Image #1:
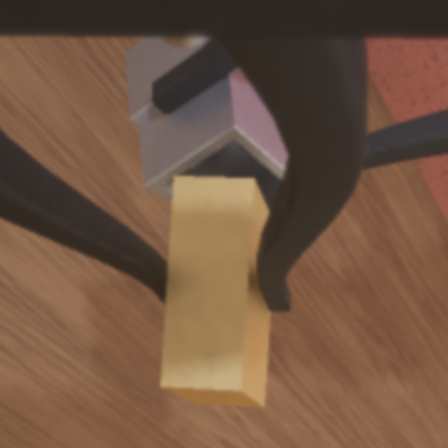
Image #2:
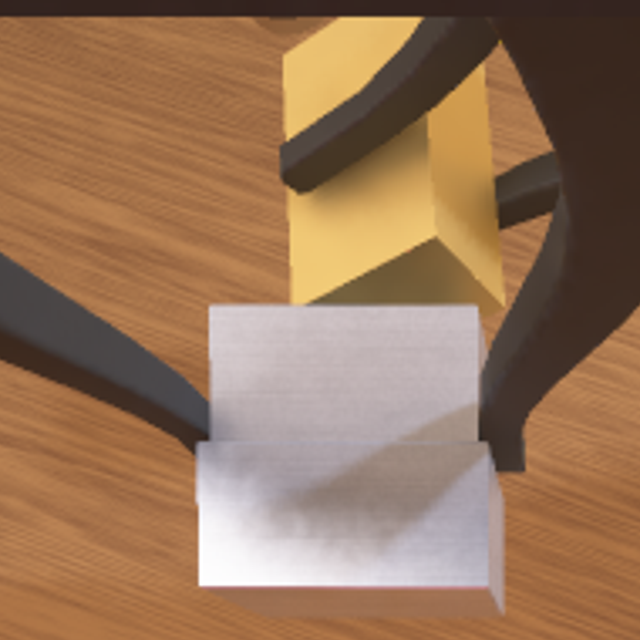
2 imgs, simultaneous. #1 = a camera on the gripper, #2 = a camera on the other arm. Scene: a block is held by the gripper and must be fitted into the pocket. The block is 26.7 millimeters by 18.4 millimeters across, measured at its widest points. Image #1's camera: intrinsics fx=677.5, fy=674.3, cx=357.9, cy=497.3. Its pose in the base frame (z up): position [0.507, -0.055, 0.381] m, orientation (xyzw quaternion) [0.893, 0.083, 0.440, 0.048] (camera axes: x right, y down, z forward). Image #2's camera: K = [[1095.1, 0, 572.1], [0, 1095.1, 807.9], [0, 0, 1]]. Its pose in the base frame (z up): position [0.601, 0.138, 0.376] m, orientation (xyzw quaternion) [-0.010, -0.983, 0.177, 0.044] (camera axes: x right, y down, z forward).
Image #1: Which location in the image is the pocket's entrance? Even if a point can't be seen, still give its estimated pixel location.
[241, 198]
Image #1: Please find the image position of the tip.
[228, 203]
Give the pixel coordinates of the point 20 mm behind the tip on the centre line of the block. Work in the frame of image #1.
[223, 284]
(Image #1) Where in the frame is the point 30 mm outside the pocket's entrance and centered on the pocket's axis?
[253, 304]
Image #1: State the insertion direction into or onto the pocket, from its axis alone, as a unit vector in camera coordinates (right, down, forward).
[-0.13, -0.96, 0.23]
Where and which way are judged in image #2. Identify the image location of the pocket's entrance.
[363, 342]
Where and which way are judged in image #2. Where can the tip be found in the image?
[400, 309]
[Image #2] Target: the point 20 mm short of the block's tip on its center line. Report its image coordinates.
[393, 199]
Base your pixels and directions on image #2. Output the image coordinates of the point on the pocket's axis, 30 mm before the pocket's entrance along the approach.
[361, 141]
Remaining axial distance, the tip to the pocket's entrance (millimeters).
4.8 mm
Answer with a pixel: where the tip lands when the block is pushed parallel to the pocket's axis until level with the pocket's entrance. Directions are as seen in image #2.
[400, 341]
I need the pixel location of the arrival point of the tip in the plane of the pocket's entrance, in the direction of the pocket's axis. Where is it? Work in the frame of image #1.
[227, 186]
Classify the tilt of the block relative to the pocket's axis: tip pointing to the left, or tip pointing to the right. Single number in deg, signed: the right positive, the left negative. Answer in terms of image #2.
2
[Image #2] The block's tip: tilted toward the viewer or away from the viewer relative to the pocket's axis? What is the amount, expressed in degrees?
Toward, 17 degrees
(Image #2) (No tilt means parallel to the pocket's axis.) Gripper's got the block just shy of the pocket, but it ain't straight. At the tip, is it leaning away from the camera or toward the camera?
Toward
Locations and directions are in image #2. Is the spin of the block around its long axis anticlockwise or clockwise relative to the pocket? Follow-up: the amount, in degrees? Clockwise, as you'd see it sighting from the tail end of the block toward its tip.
Clockwise, 28 degrees
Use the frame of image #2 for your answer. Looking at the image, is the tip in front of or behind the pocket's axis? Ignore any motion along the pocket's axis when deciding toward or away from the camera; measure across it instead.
In front
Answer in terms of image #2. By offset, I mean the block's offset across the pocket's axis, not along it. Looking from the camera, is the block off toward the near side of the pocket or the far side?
Near side
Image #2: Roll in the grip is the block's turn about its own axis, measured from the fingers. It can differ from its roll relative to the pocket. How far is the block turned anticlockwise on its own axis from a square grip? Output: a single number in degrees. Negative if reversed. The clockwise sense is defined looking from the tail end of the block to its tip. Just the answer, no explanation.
4
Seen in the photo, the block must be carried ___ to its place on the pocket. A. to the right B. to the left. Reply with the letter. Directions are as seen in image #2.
B
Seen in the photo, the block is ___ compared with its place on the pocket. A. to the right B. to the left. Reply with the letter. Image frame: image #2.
A
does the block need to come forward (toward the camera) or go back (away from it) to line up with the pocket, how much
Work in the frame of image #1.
back, 4.7 mm
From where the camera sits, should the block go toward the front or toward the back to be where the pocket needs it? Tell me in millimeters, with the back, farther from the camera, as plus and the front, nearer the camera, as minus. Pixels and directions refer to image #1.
+4.7 mm
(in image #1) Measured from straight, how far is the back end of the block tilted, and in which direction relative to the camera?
14°, away from the camera
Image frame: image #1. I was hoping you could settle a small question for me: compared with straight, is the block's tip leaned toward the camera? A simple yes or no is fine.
Yes
